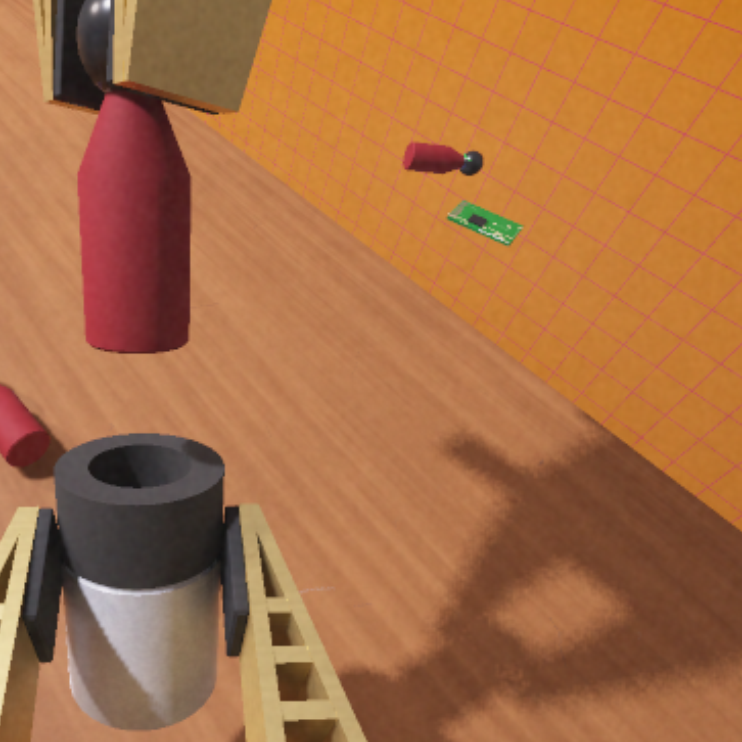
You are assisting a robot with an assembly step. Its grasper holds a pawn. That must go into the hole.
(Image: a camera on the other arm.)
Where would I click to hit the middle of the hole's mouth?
(140, 464)

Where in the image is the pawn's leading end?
(138, 342)

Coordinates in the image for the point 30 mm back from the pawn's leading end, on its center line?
(133, 114)

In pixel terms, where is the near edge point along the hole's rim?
(140, 488)

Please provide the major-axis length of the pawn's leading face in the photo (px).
96 px

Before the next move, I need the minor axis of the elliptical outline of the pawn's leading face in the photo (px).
22 px

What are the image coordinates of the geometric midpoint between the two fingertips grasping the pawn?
(136, 106)

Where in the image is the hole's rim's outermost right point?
(191, 463)

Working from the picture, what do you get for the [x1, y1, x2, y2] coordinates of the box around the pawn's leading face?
[89, 331, 185, 353]

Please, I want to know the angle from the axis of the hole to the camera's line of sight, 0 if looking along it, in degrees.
65°

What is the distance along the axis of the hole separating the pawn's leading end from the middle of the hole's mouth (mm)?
19.9 mm

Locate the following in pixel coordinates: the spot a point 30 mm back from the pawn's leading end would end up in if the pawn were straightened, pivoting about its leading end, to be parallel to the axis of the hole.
(133, 114)

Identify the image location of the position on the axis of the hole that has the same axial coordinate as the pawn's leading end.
(138, 342)

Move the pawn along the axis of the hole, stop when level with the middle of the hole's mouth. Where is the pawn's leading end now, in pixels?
(140, 464)
